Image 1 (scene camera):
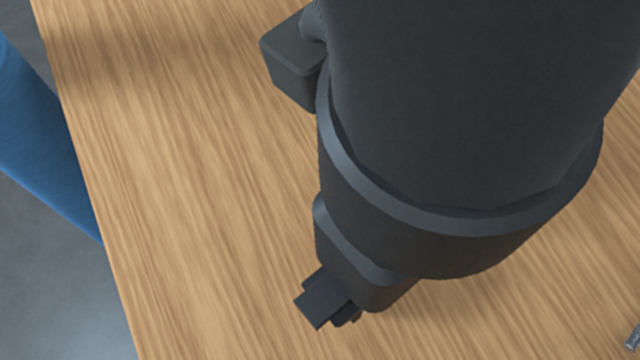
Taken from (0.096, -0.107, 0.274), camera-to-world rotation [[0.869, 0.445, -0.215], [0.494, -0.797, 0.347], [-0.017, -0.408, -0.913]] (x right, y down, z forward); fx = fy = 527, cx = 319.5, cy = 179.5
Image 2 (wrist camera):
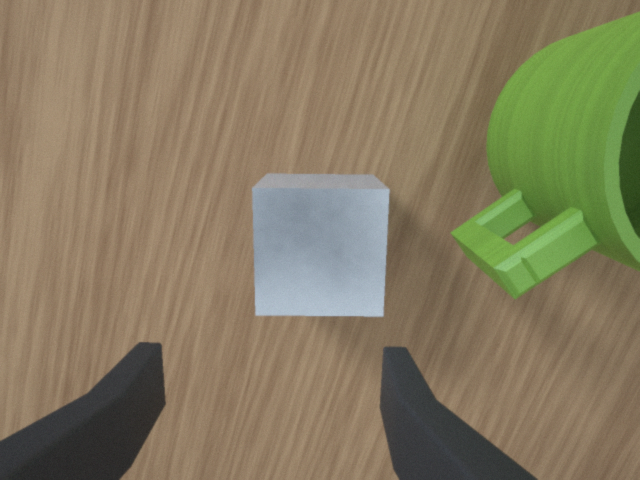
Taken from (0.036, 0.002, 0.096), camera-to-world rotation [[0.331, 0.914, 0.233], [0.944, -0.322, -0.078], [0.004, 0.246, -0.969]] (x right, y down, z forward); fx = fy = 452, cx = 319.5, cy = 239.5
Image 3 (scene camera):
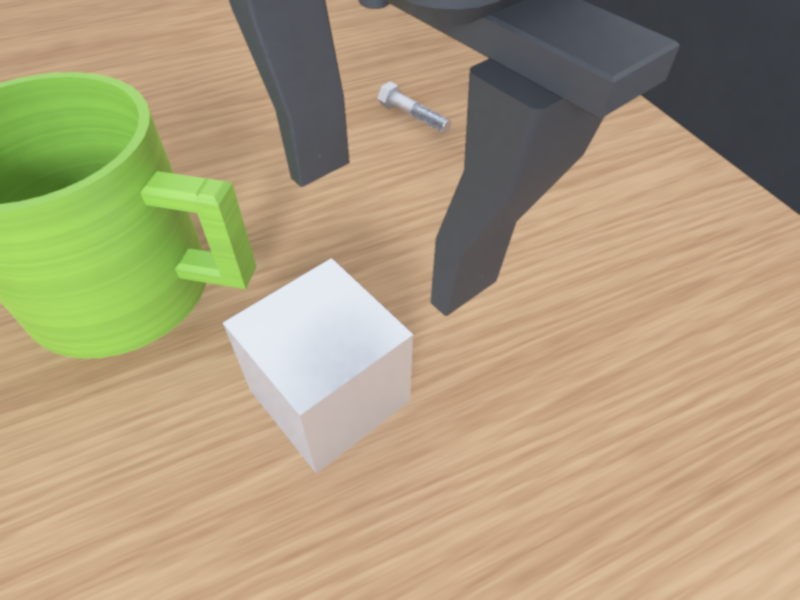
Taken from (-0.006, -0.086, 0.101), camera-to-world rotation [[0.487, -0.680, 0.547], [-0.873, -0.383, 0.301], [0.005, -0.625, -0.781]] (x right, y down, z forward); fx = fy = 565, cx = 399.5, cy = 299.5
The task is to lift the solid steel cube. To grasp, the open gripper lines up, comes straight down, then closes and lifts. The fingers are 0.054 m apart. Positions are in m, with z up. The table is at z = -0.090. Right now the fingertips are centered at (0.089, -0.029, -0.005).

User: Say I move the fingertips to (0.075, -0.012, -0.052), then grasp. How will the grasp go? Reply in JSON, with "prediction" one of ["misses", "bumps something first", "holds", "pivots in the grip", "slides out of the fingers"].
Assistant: {"prediction": "holds"}
